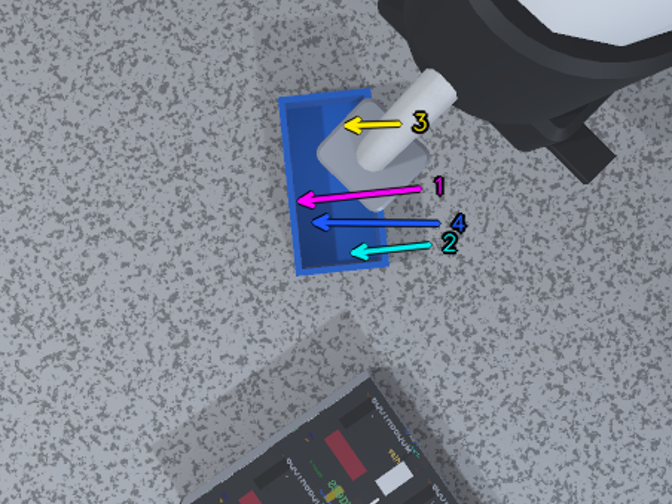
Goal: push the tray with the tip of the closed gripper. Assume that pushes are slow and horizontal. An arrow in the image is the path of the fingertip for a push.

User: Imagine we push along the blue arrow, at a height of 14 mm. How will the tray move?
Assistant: It slides, and turns clockwise by about 40° (seen from above).
